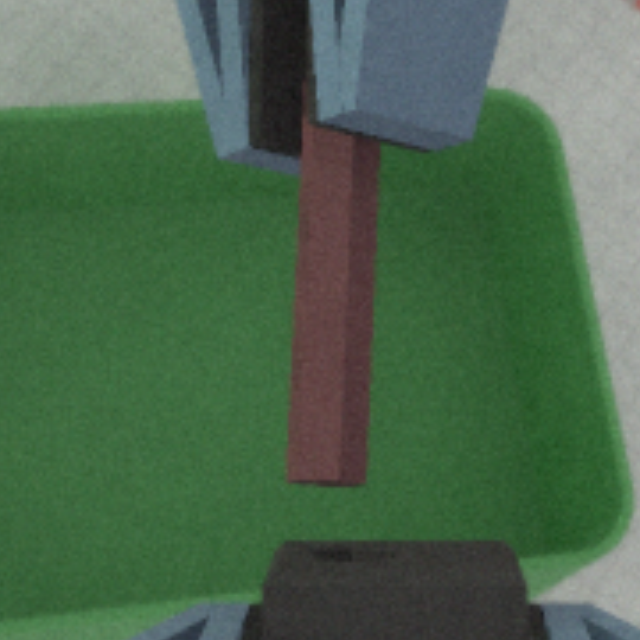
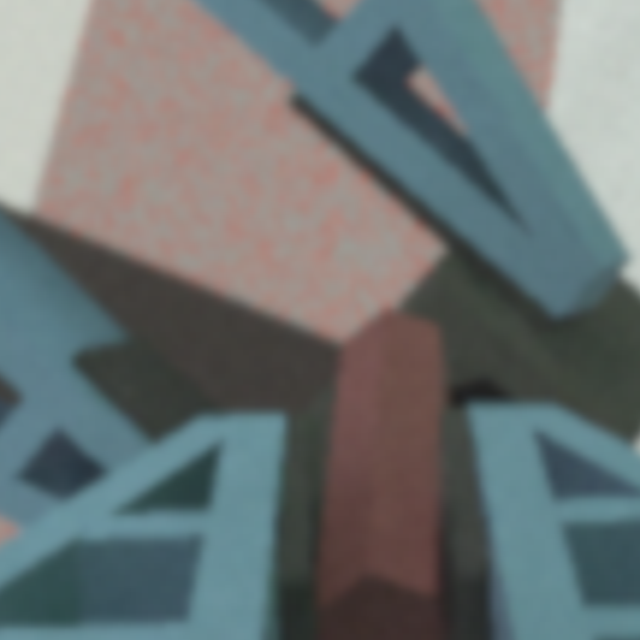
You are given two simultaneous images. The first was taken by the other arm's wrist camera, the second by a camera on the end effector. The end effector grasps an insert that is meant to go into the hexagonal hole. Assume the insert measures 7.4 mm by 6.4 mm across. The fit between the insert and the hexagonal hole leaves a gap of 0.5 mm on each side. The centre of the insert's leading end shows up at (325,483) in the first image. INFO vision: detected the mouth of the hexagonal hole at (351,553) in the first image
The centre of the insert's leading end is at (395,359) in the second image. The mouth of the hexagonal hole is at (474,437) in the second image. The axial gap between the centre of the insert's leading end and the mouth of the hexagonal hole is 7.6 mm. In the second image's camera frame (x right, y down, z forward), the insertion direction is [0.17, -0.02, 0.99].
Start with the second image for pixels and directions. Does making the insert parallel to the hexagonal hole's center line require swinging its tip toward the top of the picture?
no
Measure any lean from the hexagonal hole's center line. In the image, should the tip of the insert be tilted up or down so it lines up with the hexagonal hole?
down
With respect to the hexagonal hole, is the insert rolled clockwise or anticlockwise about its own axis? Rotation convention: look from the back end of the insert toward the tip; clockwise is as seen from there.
anticlockwise
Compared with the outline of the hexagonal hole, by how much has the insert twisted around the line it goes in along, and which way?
Anticlockwise, 20°.
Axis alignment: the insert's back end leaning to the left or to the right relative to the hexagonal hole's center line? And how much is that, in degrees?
8° right
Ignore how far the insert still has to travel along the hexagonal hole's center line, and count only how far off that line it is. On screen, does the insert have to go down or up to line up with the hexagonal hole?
Down
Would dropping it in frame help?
Yes
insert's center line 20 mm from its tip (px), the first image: (335,262)
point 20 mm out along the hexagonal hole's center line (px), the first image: (351,339)
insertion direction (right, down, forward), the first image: [0.00, 1.00, 0.07]
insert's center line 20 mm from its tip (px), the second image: (389,464)
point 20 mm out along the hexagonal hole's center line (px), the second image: (430,491)
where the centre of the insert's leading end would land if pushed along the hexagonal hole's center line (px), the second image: (413,344)
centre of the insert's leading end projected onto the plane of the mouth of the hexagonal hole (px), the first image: (325,568)
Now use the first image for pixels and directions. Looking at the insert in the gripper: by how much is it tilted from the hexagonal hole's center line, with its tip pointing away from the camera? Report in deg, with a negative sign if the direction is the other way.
-13
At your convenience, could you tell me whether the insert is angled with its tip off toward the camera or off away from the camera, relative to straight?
Toward
